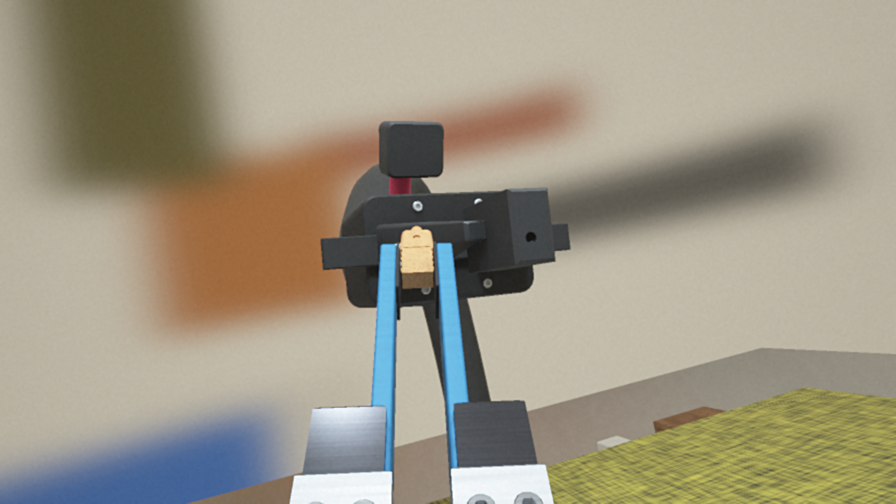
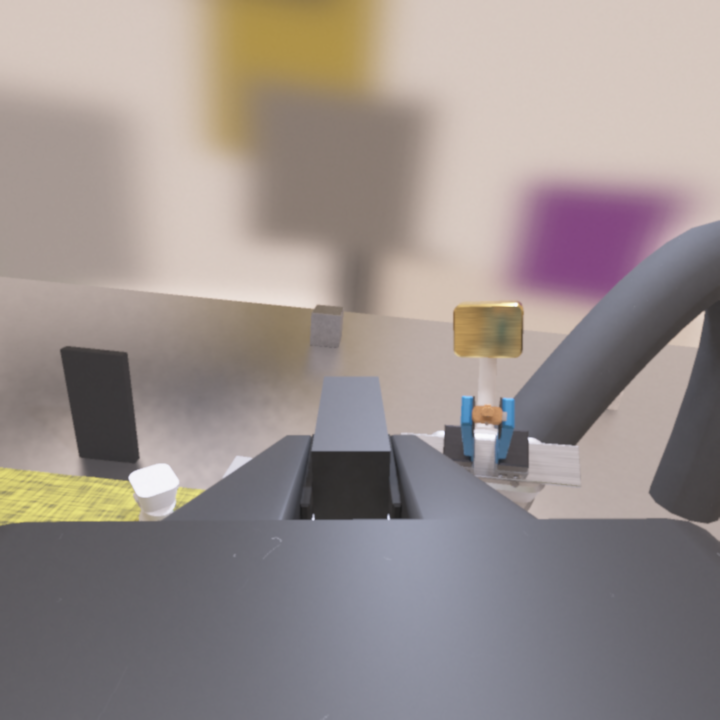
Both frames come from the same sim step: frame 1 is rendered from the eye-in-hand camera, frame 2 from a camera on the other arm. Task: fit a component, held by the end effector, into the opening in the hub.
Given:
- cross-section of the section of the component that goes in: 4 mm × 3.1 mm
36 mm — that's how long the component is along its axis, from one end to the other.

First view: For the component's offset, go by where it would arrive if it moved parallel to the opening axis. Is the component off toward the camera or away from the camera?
toward the camera

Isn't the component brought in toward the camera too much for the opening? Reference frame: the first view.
Yes

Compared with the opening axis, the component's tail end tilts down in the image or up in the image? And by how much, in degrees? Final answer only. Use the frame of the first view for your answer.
Down, 23.3°

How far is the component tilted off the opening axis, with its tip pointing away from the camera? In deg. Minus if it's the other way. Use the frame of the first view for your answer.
25.3
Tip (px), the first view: x=416, y=231
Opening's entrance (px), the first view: x=531, y=237
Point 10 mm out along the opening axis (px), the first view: x=544, y=234
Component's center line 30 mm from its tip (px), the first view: x=417, y=270
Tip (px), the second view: x=487, y=412
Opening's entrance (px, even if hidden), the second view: x=355, y=427
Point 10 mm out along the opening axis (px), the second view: x=355, y=414
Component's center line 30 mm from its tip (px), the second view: x=486, y=417
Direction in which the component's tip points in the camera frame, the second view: [-0.27, -0.18, -0.95]
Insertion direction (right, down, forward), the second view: [0.02, 0.33, -0.94]
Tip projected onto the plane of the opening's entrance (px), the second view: x=489, y=414
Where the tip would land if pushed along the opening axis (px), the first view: x=415, y=232
